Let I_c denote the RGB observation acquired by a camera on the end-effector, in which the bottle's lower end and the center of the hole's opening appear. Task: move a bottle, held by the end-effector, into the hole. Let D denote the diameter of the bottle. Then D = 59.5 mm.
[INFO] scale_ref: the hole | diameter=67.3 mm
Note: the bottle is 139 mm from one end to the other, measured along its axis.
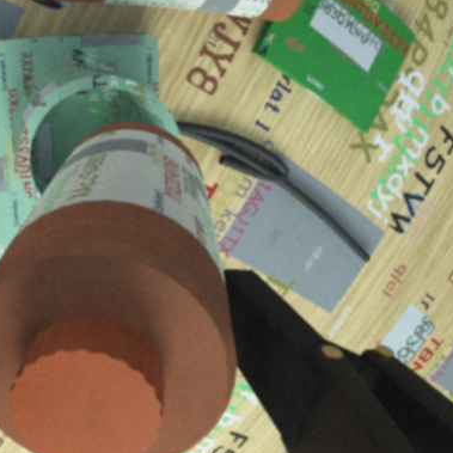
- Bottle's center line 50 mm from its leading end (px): (124, 237)
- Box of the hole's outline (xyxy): [29, 87, 170, 225]

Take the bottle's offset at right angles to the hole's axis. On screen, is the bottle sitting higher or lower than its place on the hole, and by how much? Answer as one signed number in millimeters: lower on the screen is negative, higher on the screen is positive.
-4.2 mm

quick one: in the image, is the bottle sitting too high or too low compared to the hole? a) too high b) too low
b
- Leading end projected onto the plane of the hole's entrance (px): (114, 168)
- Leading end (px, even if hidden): (132, 192)
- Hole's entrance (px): (102, 158)

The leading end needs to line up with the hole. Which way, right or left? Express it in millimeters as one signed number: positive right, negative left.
-6.0

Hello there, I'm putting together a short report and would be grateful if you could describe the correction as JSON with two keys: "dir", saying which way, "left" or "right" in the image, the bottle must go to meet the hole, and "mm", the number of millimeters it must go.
{"dir": "left", "mm": 6.0}
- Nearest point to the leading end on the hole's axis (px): (119, 181)
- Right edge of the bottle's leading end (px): (199, 203)

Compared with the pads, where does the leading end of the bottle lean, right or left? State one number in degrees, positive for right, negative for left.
18
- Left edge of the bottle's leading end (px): (66, 183)
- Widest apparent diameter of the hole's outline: 143 px
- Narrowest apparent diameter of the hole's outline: 137 px
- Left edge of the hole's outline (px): (29, 155)
